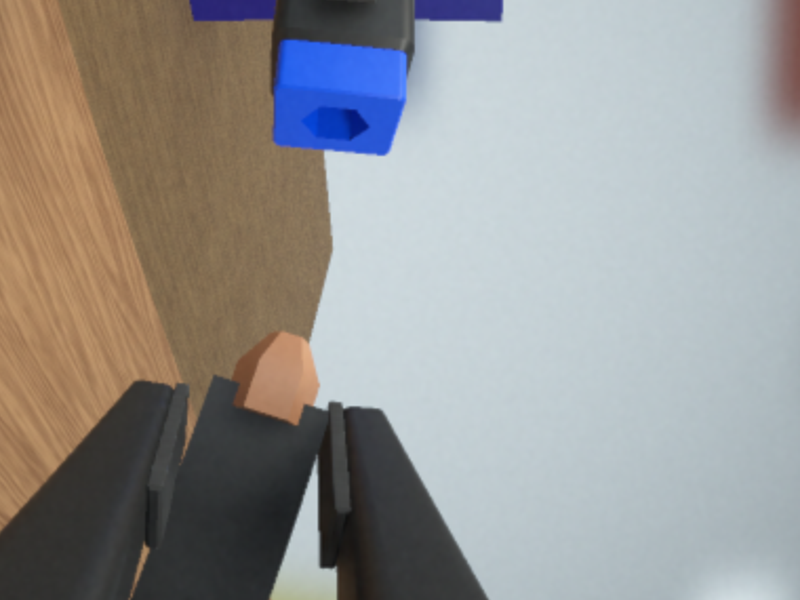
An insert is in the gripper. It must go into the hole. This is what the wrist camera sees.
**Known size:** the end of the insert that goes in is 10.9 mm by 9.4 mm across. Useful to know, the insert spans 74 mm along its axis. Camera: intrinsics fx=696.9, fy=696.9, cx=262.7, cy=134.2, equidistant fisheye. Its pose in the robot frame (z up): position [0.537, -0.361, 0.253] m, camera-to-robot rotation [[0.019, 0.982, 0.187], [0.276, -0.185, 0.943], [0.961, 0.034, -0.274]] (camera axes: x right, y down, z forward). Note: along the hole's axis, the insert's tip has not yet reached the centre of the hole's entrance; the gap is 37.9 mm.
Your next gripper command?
Tilt the insert's back end 11 degrees to the right and 2 degrees away from the viewer, pivoting on its tip. Turn it 2 degrees anticlockwise, as seen from its back end. Shift the insert 3.7 mm to the right and 8.9 mm away from the viewer. Then guide it straight in.
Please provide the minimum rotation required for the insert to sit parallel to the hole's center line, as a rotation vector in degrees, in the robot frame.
[-7, -8, 4]
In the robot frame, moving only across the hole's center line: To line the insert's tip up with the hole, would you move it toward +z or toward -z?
+z
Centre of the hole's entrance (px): (335, 124)
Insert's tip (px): (290, 338)
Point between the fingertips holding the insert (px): (255, 422)
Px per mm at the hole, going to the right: 6.1
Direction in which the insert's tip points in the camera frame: [0.31, -0.81, 0.50]
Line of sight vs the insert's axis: 75 degrees
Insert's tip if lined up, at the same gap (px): (316, 355)
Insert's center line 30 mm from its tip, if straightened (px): (263, 570)
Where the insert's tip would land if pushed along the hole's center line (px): (314, 92)
